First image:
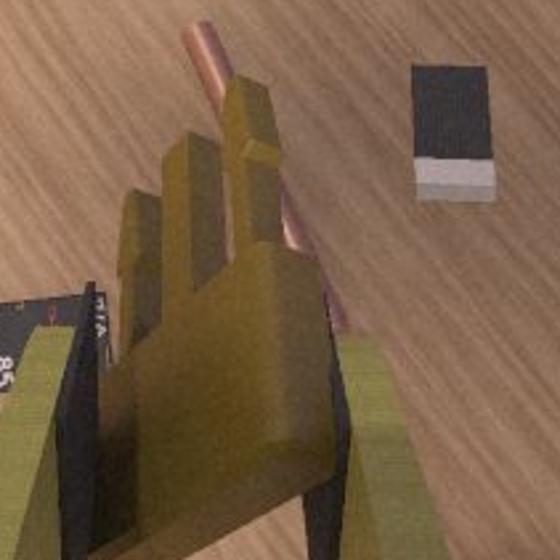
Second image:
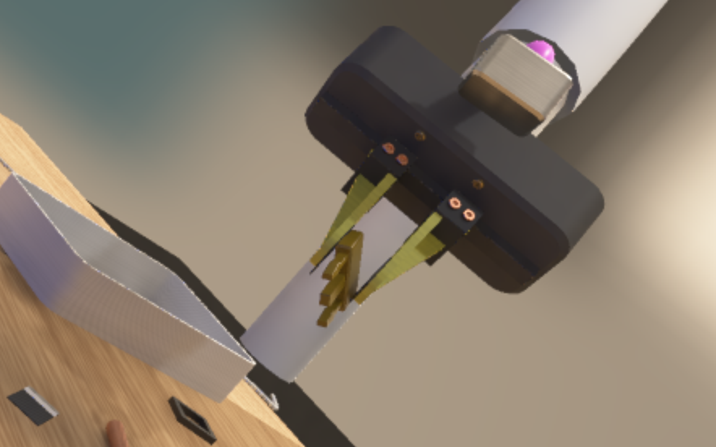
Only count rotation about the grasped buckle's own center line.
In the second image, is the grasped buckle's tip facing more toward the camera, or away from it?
Toward
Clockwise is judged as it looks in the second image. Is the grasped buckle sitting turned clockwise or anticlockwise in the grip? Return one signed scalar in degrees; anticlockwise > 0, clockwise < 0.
32
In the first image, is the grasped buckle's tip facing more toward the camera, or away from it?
Away
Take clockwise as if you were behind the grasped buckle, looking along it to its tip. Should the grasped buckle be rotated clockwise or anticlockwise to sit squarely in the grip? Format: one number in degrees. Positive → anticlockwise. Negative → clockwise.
32
